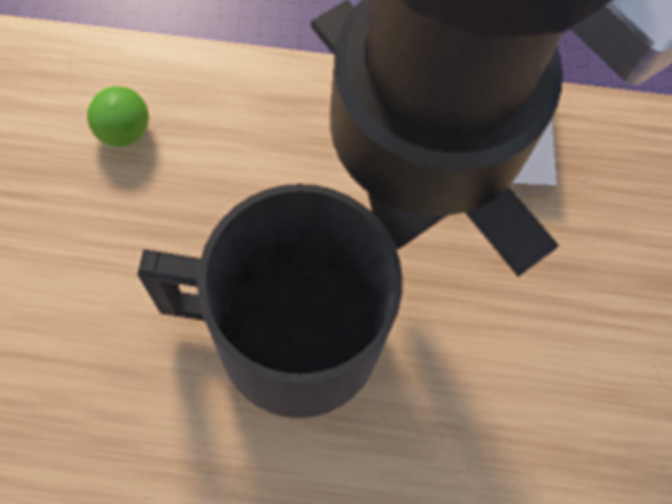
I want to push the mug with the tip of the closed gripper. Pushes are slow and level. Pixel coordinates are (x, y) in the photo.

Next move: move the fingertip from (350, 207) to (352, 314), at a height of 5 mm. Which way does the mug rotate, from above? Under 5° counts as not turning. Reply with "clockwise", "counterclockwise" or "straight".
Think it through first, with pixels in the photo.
In the photo, it goes mostly down.
The center of mass is at (287, 311). Projected to the push's height, it's at (288, 330).
The push's line passes right of the center of mass.
Pushing down, right of the center of mass, turns it clockwise.
Answer: clockwise
